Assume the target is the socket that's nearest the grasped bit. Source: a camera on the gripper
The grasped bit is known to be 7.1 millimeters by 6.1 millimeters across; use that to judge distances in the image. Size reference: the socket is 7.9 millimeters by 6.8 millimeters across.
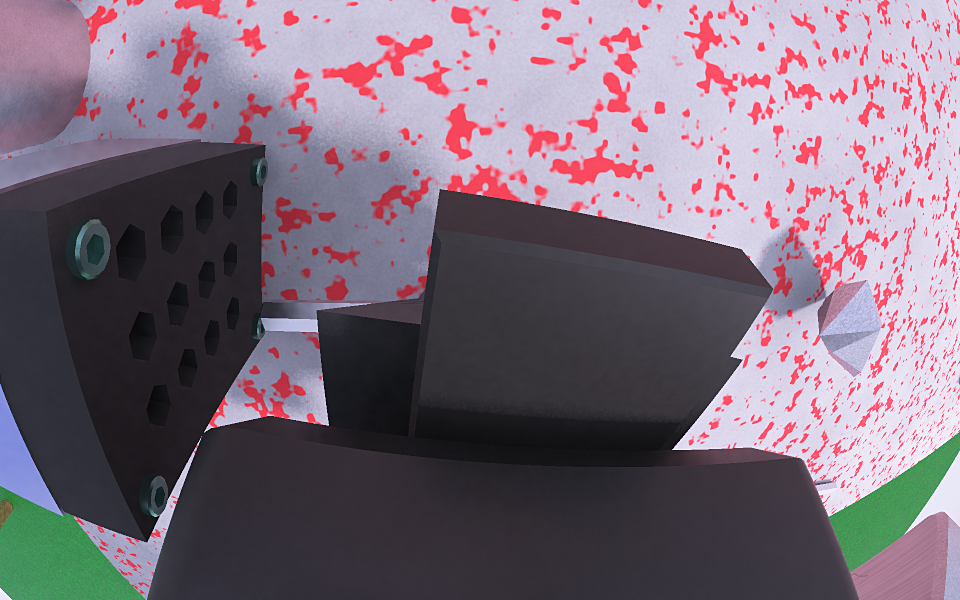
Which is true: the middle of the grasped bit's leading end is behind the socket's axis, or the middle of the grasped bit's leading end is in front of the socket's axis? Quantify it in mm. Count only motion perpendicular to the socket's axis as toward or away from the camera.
Behind, 3 mm

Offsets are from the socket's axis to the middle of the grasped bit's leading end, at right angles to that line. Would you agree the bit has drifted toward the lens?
No

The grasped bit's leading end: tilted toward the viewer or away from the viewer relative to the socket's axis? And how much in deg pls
Away, 9.0 degrees

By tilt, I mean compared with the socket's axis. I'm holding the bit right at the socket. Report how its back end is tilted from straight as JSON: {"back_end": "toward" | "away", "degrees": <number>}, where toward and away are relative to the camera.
{"back_end": "toward", "degrees": 9.0}

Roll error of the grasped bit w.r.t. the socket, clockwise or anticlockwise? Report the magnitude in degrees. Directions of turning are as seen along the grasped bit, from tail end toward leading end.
Anticlockwise, 15.6 degrees

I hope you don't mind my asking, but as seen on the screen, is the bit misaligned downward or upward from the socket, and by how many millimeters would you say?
Upward, 1 mm

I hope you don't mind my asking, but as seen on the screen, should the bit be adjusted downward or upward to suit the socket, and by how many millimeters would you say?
Downward, 1 mm

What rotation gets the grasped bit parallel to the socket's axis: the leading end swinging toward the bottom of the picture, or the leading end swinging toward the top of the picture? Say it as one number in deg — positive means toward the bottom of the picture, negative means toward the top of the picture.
-5.1

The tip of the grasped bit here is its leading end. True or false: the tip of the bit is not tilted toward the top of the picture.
True

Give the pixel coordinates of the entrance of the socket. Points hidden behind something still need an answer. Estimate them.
(233, 313)

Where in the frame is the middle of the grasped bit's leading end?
(266, 314)

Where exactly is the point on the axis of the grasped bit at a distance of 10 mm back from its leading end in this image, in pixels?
(307, 315)

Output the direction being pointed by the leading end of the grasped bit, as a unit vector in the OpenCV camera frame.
[-1.00, -0.01, -0.03]

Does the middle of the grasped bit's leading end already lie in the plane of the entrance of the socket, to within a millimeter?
No

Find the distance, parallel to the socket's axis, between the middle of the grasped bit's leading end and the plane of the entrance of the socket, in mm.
7 mm

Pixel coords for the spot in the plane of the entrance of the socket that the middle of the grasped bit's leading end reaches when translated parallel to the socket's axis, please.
(237, 311)

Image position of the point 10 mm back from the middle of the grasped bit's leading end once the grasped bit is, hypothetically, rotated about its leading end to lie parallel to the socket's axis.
(309, 320)
